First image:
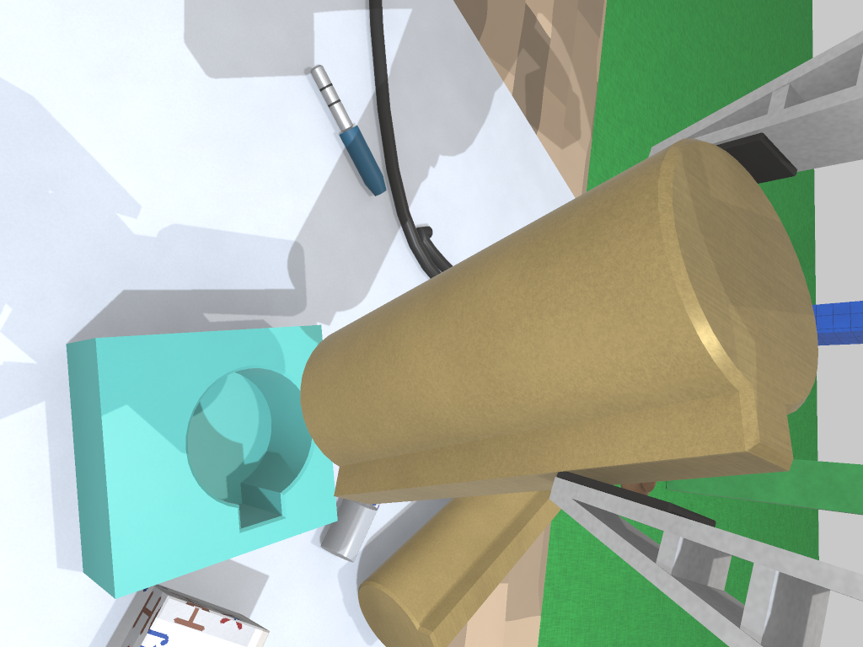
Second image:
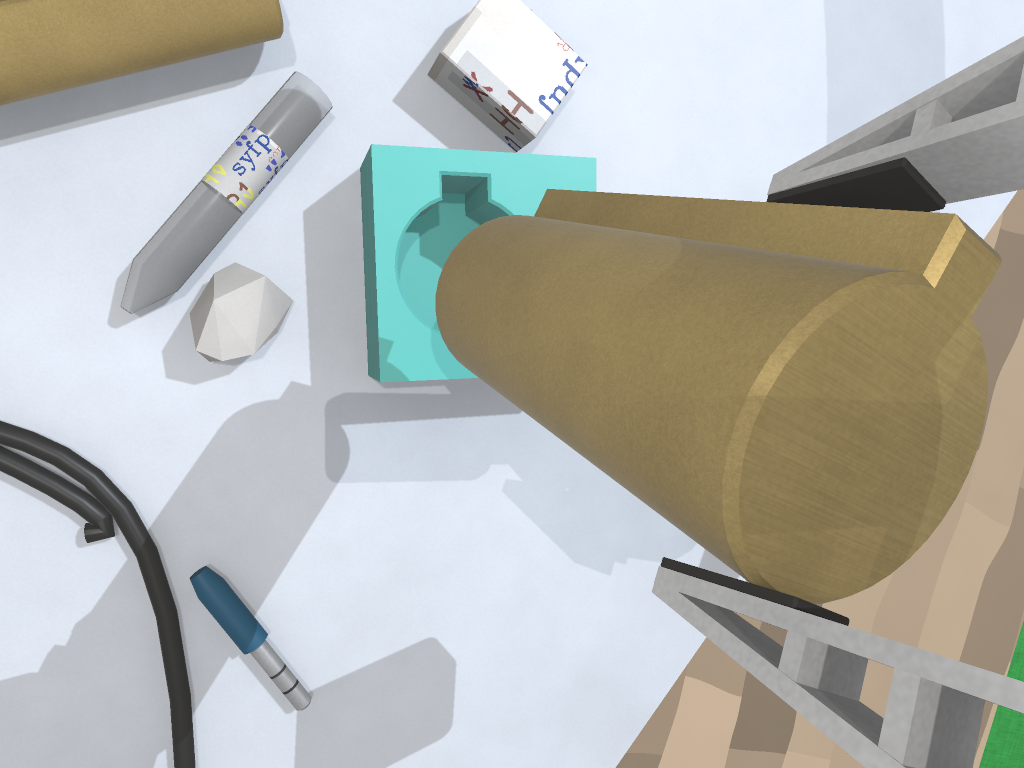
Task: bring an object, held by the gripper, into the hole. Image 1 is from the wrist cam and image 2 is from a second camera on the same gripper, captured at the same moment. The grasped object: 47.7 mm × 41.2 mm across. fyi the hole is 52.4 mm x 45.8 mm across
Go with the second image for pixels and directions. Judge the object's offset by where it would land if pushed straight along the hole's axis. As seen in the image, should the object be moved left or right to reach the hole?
Right
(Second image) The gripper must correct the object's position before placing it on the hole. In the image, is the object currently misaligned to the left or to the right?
To the left
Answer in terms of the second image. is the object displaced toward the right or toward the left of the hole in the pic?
toward the left
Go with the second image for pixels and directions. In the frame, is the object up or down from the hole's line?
It's down from the line in the frame.
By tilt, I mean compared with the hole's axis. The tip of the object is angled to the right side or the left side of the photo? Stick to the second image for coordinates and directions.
It is angled to the left side.
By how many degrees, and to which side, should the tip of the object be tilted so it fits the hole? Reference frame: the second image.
5° to the right
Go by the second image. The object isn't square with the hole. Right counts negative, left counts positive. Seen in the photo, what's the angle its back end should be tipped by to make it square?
5°
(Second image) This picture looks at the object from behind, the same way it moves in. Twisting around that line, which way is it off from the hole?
Clockwise.
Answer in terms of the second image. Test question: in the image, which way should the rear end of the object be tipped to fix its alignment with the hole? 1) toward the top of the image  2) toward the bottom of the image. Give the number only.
1
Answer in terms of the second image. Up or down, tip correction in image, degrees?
Down 12°
